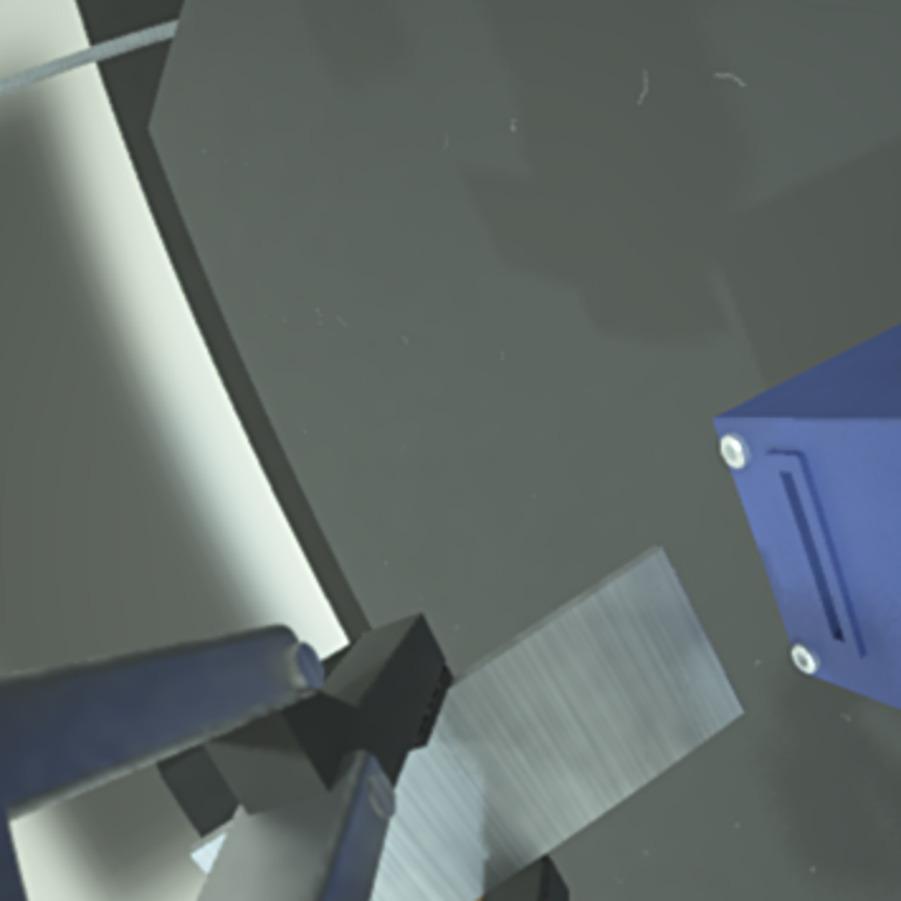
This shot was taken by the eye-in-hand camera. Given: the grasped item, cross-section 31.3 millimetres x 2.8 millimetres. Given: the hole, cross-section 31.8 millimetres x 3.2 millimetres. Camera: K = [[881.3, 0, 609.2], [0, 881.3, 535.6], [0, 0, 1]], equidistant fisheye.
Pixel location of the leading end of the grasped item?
[702, 631]

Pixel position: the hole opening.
[813, 559]

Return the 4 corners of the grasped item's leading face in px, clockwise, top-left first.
[655, 544], [663, 547], [745, 711], [736, 706]

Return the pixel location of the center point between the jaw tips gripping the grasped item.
[471, 775]

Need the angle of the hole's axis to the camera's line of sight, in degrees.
59 deg

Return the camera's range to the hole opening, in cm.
14.6 cm

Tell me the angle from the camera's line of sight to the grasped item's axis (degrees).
74 deg

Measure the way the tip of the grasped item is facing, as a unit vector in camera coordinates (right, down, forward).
[0.81, -0.52, 0.25]

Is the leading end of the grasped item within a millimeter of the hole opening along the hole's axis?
No

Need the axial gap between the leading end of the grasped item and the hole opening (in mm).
23.8 mm

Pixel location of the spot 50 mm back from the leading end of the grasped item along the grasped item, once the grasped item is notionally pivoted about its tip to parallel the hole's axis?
[415, 805]

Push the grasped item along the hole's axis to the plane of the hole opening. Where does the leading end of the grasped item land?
[814, 559]

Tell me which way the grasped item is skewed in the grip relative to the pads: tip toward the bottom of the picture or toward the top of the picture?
Up

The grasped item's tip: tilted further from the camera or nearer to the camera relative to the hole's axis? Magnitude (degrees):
Nearer, 6 deg

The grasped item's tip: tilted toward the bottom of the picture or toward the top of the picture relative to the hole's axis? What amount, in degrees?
Up, 3 deg

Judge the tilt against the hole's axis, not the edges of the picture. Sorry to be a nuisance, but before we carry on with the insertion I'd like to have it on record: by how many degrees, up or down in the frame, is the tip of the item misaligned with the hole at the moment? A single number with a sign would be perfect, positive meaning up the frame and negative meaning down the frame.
+3°
